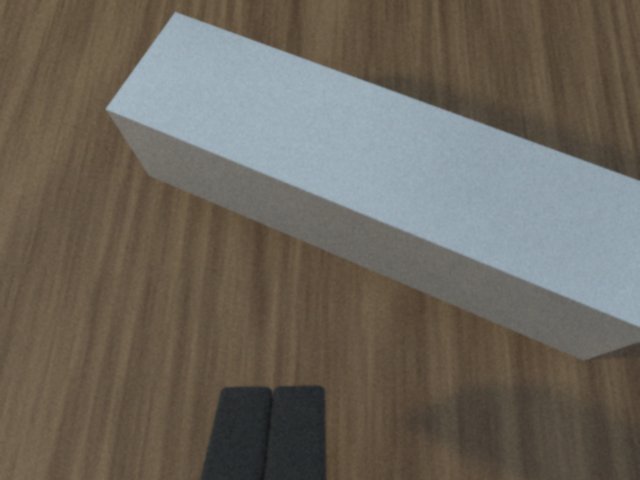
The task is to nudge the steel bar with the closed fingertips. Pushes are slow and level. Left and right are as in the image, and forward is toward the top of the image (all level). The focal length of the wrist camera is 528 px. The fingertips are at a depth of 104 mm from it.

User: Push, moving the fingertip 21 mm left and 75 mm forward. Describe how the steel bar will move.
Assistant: It slides, and turns clockwise by about 20° (seen from above).
